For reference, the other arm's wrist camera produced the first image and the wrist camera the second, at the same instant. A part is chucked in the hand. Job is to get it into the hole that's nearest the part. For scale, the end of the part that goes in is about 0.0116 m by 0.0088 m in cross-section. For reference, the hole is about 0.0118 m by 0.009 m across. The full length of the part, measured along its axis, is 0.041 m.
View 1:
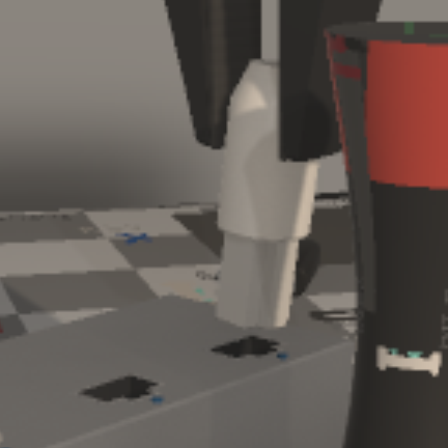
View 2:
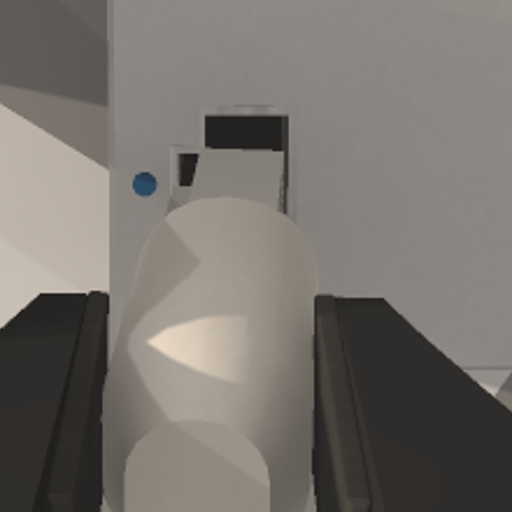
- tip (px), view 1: (252, 319)
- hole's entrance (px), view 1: (245, 346)
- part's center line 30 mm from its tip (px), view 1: (274, 138)
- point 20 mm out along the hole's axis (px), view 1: (246, 229)
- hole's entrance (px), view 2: (246, 184)
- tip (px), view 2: (241, 216)
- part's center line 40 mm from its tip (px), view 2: (198, 490)
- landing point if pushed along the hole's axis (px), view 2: (240, 198)
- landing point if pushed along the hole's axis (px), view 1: (251, 345)
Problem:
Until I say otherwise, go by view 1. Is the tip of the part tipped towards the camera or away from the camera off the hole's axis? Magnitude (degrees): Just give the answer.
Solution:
towards, 1 degree
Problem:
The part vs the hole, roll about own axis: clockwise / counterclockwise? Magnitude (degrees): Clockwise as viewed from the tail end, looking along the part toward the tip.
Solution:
clockwise, 1 degree
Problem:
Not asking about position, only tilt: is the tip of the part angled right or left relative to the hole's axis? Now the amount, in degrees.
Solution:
left, 6 degrees
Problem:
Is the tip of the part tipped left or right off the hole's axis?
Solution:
left
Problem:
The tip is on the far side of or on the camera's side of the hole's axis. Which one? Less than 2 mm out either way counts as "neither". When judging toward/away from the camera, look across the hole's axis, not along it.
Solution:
neither
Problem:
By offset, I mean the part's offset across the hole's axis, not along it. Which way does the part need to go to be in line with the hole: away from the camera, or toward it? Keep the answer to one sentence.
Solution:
It needs to go toward the camera.
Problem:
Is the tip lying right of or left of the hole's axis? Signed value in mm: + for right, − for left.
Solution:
1.1
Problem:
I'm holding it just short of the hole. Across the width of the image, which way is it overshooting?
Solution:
To the right.
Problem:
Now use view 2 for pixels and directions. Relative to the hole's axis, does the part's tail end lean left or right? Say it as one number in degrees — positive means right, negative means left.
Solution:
-4
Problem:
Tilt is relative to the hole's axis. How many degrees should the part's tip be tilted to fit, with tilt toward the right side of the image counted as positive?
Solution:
-4°
